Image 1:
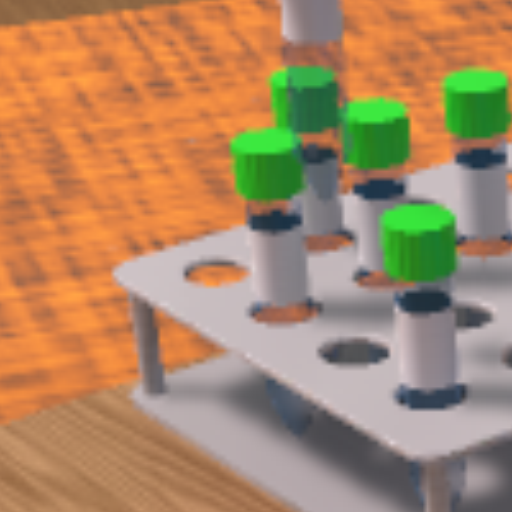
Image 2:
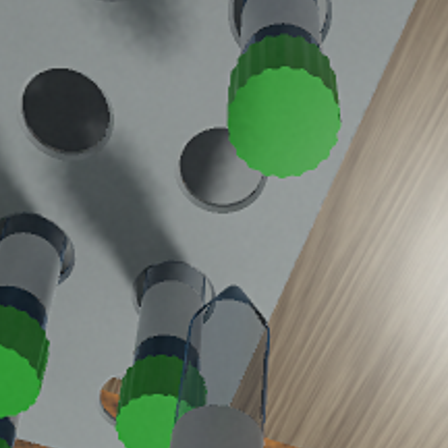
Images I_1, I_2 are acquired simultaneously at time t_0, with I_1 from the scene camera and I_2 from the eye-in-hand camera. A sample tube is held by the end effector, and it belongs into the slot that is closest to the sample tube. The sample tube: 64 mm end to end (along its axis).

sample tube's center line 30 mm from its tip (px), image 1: (313, 42)
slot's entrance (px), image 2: (221, 170)
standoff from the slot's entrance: 32.1 mm
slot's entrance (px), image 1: (356, 350)
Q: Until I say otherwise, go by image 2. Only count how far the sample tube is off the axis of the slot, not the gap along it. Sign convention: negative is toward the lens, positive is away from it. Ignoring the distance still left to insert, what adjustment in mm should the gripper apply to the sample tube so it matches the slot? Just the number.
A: -1.9
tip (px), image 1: (324, 198)
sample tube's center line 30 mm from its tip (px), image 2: (218, 433)
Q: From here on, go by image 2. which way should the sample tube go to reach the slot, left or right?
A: left
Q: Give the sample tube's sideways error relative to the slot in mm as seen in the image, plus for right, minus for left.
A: +2.7 mm
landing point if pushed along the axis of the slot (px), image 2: (237, 182)
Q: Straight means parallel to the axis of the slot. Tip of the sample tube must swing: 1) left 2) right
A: 1
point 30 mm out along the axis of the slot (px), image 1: (342, 206)
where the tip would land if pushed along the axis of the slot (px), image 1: (340, 352)
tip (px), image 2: (233, 293)
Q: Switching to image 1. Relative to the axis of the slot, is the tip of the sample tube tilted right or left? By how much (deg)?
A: left, 2 degrees
